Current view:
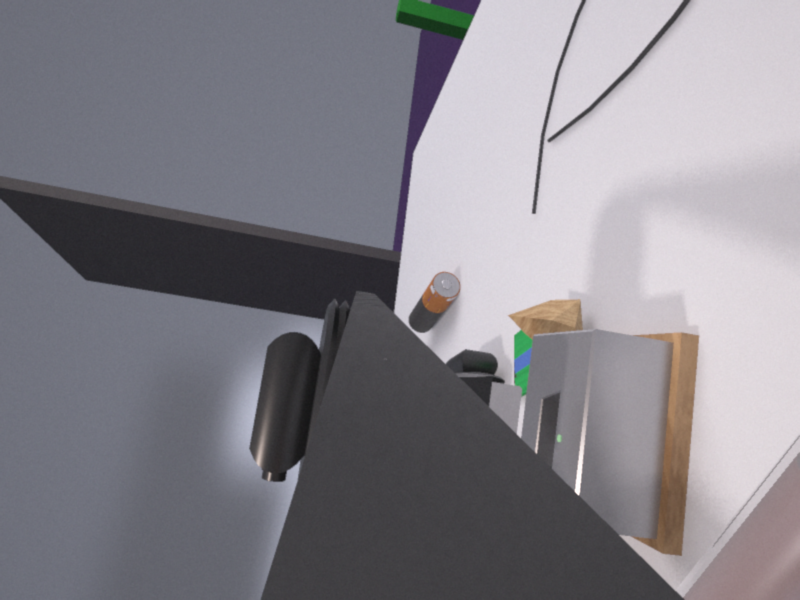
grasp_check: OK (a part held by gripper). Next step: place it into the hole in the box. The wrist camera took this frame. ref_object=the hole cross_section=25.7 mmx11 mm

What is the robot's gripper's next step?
It's lined up and straight, so slide it straight in.
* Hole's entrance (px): [546, 434]
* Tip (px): [510, 429]
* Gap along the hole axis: 11.4 mm
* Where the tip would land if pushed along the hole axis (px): [546, 434]
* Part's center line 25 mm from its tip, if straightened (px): [427, 417]
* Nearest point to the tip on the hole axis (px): [510, 429]
